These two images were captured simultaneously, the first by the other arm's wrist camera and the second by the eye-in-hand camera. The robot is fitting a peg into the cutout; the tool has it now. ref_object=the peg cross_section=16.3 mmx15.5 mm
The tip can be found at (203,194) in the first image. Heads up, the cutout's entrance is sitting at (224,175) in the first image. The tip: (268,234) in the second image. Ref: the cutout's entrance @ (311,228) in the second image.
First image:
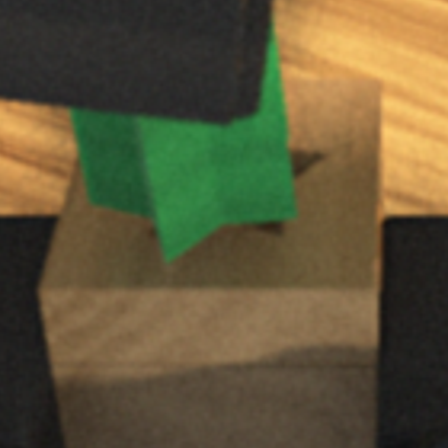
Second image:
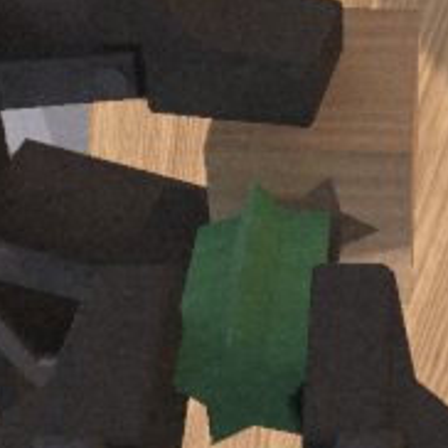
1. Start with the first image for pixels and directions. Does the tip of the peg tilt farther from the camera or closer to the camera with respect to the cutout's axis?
closer
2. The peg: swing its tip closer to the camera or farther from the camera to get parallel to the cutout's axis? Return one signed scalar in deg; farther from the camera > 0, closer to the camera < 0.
3.4
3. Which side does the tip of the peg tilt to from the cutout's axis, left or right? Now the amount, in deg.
right, 3.7°
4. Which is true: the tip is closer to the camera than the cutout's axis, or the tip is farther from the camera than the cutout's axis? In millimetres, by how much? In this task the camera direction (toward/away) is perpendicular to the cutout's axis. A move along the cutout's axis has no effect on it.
closer, 4.8 mm
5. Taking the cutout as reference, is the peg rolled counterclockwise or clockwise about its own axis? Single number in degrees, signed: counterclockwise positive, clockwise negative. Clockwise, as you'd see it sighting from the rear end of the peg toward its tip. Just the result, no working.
25.3
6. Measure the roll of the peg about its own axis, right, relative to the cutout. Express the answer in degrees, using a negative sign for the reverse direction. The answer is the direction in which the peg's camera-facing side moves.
25.3
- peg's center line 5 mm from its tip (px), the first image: (194,140)
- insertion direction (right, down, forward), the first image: [0.00, 0.85, 0.53]
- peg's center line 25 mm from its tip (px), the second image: (248,375)
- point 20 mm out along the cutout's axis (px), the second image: (293,344)
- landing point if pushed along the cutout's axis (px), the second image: (270,222)
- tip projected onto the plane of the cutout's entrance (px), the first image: (206,218)
